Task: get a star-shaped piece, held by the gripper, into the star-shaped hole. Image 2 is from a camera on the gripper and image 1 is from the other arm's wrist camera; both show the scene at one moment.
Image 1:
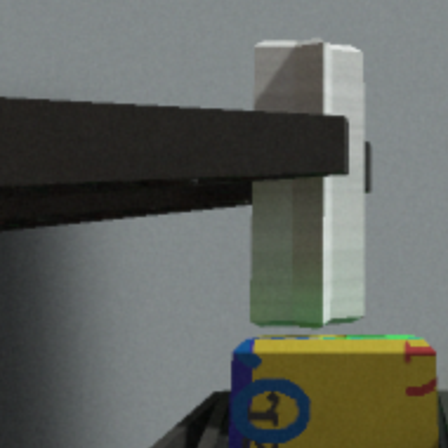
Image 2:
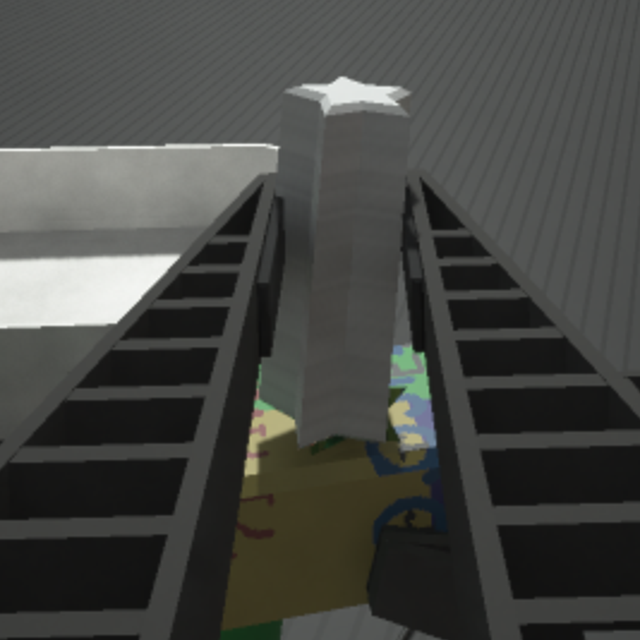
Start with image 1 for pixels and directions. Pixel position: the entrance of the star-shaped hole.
(323, 336)

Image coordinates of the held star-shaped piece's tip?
(302, 323)

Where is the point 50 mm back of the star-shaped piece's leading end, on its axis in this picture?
(304, 54)

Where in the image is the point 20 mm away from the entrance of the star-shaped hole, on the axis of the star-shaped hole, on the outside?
(324, 223)

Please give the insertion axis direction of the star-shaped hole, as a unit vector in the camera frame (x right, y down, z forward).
[0.00, 0.96, -0.28]

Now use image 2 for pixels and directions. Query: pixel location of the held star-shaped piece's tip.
(328, 414)

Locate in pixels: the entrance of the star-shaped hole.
(345, 410)

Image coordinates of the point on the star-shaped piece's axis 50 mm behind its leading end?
(353, 102)

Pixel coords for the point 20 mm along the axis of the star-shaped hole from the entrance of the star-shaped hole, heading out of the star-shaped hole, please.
(341, 289)

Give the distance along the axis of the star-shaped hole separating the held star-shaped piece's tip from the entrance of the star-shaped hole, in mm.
2.3 mm

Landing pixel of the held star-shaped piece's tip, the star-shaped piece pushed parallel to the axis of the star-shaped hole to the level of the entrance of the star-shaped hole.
(328, 429)

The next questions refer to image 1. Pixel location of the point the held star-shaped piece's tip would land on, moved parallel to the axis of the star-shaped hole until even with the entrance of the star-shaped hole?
(301, 336)

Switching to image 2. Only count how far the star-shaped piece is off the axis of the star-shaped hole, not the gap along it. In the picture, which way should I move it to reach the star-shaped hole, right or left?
right

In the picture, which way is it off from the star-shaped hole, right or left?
left

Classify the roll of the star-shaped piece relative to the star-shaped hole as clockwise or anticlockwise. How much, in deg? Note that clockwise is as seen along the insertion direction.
Anticlockwise, 3 degrees

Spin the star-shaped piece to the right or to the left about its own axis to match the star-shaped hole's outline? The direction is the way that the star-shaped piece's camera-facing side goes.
Left

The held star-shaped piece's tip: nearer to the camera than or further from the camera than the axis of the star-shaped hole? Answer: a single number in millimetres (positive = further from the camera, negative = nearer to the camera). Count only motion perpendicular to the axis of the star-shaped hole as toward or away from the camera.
-4.6

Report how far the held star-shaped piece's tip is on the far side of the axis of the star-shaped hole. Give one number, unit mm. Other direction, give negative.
-4.6

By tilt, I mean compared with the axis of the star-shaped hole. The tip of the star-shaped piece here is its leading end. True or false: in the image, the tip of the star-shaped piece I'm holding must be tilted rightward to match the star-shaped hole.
True

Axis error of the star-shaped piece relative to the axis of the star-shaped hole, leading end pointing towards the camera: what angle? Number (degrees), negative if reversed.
1
